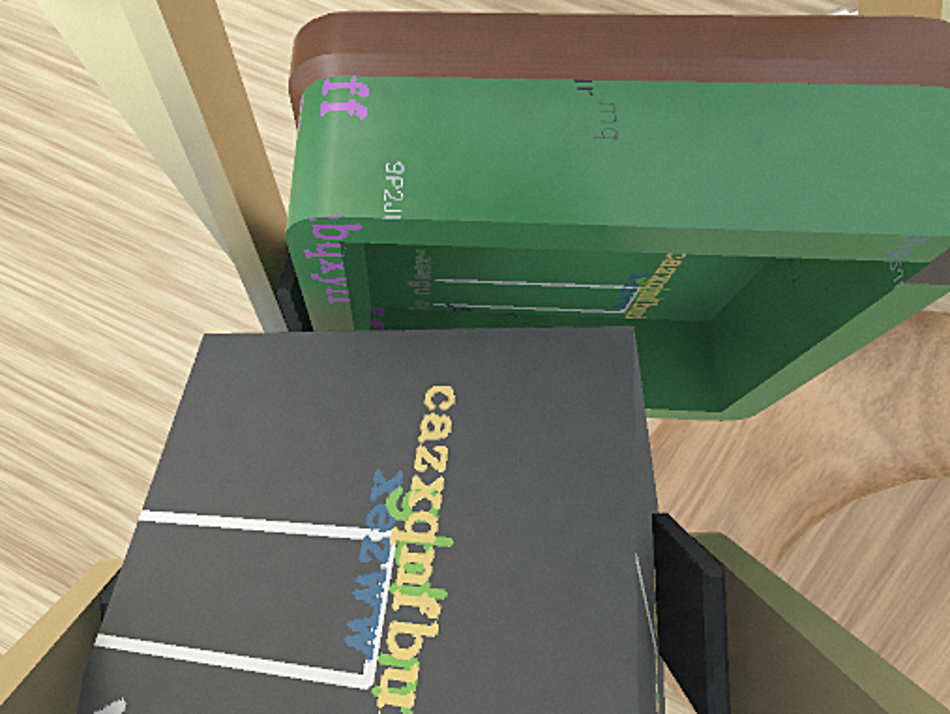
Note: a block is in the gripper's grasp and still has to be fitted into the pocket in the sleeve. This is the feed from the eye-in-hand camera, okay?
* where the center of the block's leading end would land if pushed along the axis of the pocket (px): (451, 349)
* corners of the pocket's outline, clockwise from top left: (339, 242), (931, 262), (721, 412), (365, 394)
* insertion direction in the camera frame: [0.07, -0.91, 0.41]

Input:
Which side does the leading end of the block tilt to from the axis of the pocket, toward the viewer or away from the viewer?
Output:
away
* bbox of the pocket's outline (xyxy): [339, 242, 931, 412]

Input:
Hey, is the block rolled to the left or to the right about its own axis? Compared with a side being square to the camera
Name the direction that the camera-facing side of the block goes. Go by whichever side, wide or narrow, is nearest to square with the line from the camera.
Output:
left
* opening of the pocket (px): (572, 346)

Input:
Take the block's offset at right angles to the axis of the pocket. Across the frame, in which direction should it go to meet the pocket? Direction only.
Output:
right

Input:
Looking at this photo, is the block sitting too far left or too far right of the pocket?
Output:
It's sitting too far left.
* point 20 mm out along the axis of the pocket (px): (580, 514)
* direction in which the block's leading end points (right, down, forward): [0.19, -0.80, 0.57]
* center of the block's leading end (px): (450, 430)

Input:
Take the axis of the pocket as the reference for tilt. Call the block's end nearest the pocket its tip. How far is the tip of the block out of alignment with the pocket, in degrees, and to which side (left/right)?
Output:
5 degrees, right

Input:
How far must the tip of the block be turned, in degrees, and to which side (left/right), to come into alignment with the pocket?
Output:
5 degrees, left

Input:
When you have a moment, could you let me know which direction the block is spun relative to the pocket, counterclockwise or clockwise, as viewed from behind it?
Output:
Counterclockwise

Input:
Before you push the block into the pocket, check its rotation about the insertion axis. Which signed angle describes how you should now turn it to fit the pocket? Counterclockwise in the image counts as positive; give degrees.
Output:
-17°
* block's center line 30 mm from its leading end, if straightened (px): (445, 706)

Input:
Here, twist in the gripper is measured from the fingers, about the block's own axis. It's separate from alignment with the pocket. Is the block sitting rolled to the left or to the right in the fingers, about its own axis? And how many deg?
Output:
left, 15 deg
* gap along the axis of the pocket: 10 mm
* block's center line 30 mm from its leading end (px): (414, 699)

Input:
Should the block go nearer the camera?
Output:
Yes

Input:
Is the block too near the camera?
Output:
No
